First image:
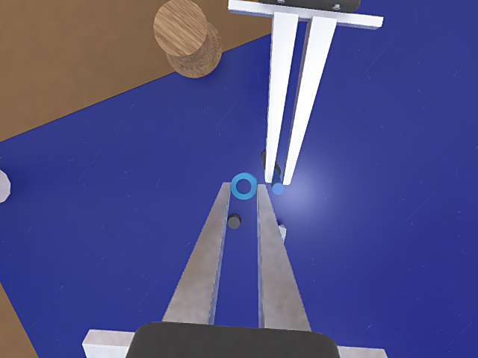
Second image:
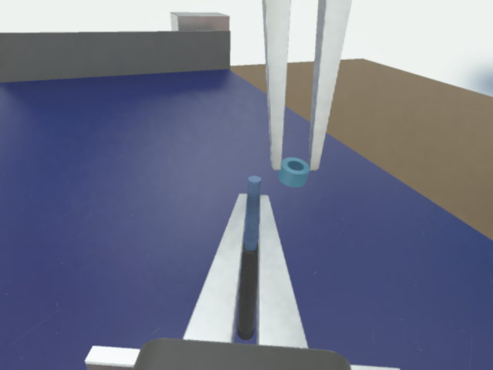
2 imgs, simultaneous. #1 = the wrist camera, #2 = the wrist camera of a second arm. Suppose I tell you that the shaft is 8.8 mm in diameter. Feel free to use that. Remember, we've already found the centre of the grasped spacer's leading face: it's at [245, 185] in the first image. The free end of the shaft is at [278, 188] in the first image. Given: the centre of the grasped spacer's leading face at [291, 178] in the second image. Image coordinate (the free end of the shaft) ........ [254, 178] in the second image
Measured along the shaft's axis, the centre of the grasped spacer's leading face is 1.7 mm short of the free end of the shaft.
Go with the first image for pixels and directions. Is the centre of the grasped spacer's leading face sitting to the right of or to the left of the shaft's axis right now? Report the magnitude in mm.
24.1 mm left
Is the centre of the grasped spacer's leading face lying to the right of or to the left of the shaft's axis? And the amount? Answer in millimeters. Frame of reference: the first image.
24.1 mm left
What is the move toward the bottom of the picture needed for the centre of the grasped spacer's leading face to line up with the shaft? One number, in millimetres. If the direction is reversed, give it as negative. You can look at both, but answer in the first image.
3.0
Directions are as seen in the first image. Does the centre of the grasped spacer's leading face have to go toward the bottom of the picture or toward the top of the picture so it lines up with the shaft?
Down
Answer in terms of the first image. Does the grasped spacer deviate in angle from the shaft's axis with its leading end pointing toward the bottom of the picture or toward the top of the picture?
Down
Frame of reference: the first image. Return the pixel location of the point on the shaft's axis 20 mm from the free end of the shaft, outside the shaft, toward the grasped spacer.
[280, 196]
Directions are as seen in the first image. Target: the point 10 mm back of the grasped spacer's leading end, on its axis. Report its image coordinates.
[243, 186]
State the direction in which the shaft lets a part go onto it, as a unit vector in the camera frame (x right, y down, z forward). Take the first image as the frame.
[0.05, -0.23, 0.97]
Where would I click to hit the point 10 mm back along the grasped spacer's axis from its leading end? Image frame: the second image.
[295, 166]
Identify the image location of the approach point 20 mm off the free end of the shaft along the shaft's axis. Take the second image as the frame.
[256, 150]
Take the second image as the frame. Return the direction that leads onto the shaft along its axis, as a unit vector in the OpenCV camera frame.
[-0.04, 0.87, 0.49]
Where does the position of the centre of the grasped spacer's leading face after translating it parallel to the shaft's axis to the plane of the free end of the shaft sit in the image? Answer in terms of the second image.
[291, 181]
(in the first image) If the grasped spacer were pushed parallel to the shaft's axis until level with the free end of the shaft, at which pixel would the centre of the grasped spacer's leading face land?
[245, 184]
